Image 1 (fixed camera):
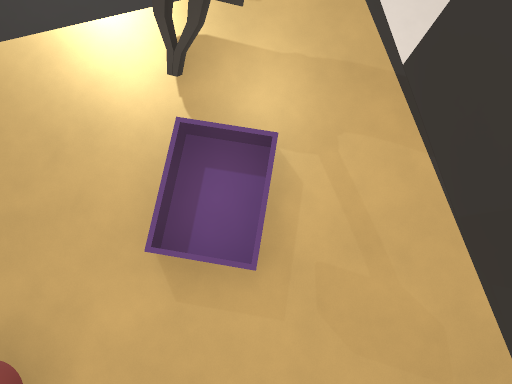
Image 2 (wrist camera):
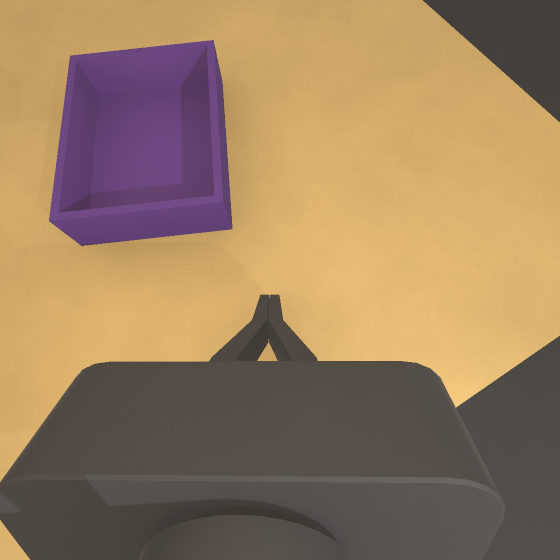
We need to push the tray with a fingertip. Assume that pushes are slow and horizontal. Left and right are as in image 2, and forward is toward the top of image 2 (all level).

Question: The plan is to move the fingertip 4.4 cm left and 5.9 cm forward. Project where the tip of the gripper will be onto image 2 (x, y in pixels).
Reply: (188, 199)

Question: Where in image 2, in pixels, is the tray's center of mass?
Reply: (152, 145)

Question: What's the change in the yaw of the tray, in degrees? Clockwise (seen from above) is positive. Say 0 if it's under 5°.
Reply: 0

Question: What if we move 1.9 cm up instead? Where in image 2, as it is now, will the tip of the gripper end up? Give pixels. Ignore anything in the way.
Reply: (267, 293)

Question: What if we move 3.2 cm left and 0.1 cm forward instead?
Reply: (202, 303)

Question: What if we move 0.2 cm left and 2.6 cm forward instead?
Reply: (266, 255)

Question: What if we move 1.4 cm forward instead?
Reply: (270, 278)

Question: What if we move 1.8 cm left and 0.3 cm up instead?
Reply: (230, 304)

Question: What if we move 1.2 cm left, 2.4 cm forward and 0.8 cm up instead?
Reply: (244, 252)
